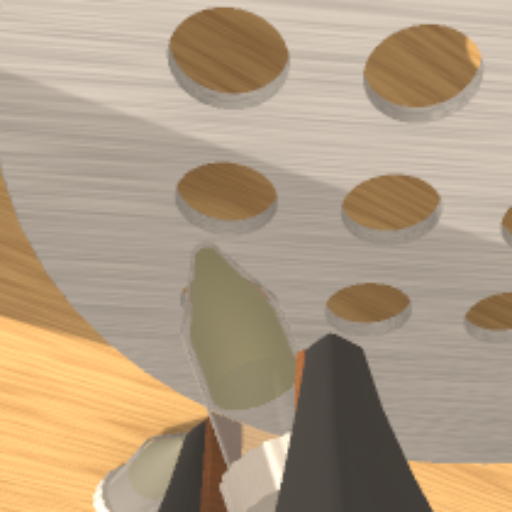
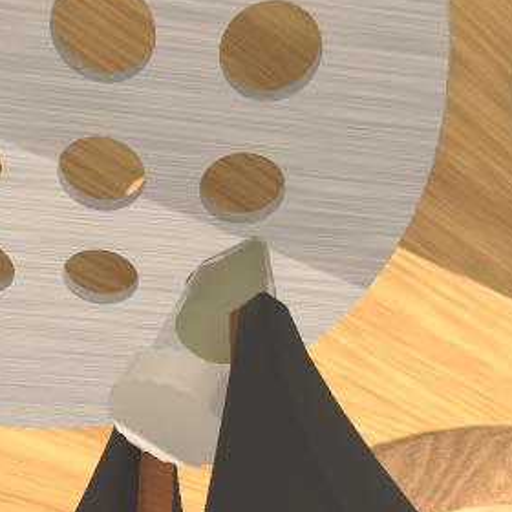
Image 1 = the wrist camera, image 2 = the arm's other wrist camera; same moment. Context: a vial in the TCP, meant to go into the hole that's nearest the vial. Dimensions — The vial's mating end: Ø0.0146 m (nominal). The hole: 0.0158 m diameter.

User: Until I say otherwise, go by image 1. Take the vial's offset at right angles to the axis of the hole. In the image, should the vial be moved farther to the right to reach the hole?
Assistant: Yes
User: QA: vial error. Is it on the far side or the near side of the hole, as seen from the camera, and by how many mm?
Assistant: Near side, 2.0 mm
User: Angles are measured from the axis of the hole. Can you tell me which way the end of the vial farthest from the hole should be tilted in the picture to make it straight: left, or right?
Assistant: Left
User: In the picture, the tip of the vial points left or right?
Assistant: left
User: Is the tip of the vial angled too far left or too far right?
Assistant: Too far left
